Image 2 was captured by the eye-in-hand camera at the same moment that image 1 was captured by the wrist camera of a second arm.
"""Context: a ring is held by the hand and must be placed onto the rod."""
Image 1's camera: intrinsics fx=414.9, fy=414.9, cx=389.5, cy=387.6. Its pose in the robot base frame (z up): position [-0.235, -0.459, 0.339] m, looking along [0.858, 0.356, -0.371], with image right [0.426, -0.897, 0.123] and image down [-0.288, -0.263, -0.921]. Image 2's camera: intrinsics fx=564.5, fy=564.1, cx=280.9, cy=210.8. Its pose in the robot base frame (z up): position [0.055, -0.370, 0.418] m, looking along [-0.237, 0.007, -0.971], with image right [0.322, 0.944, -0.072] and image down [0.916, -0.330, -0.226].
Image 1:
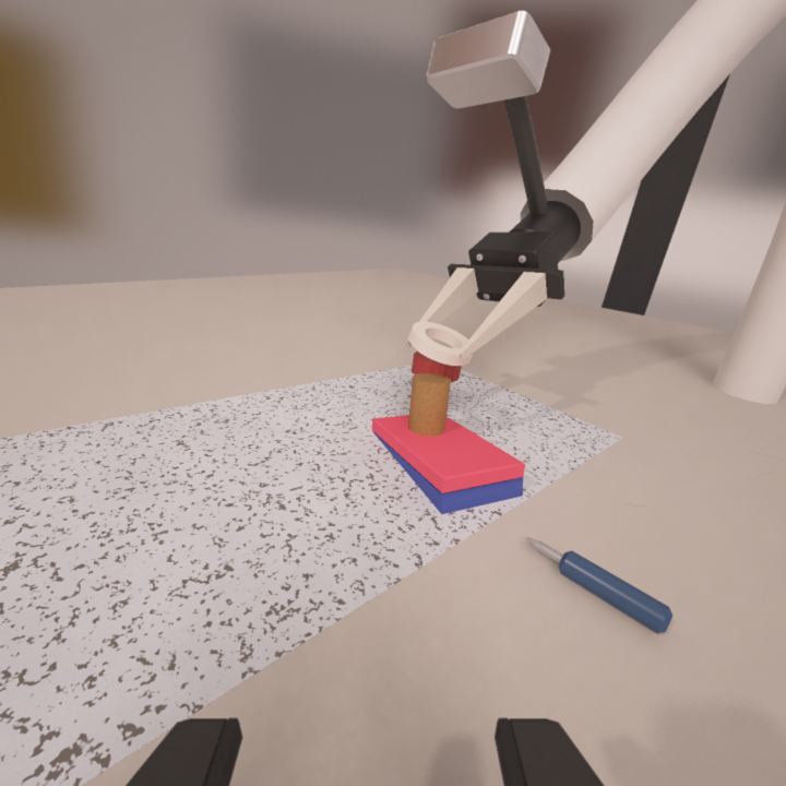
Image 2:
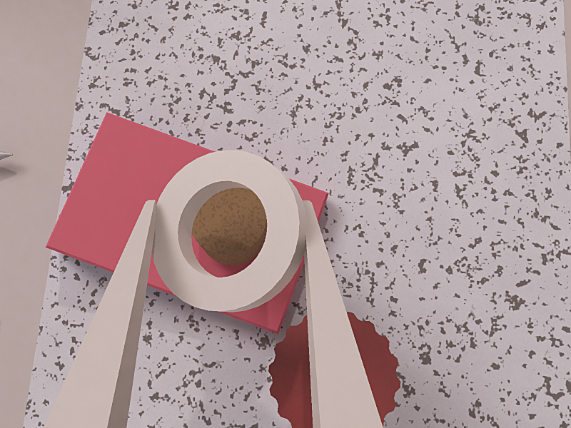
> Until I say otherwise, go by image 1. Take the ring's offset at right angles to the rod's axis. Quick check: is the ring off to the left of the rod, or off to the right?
It's off to the right.
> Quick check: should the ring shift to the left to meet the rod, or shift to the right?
It should shift to the left.
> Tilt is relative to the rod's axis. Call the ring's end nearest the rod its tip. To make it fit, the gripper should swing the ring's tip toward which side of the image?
Right
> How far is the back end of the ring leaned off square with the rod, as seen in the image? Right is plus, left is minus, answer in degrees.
16°
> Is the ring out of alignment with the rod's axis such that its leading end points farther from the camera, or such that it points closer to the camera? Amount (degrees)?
14° farther
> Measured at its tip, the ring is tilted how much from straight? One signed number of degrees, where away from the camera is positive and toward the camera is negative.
+14°
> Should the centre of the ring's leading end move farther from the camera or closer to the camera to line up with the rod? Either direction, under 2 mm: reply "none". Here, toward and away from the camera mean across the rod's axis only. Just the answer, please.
Closer
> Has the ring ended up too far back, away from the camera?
Yes
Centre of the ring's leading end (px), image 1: [439, 347]
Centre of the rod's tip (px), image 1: [431, 378]
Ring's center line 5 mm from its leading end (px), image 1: [442, 341]
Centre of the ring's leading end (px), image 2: [233, 233]
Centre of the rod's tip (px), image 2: [227, 214]
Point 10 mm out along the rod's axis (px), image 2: [225, 208]
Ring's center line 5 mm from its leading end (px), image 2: [225, 230]
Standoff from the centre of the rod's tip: 18.6 mm
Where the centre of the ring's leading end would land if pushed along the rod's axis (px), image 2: [236, 242]
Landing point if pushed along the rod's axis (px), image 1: [436, 375]
